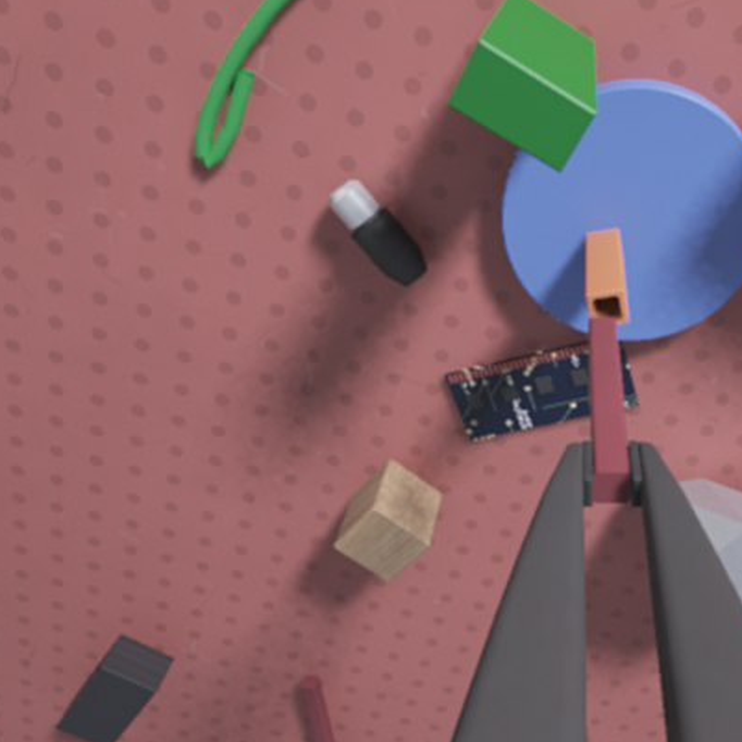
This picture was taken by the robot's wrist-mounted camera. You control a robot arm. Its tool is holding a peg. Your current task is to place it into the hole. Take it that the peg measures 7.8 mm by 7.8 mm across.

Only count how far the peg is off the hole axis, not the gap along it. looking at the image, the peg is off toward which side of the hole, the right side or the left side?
the left side
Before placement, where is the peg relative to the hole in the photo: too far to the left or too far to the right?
It's too far to the left.
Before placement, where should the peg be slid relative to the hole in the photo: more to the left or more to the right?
It should be slid more to the right.
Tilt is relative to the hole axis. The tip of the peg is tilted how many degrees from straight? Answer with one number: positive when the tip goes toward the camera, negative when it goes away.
-2°
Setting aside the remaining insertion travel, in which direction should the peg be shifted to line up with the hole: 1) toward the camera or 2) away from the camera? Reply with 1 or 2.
1
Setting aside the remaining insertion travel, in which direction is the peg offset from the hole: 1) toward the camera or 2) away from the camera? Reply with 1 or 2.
2
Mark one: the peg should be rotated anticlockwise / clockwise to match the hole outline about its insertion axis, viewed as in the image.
anticlockwise
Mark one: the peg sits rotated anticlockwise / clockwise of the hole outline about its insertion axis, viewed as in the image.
clockwise
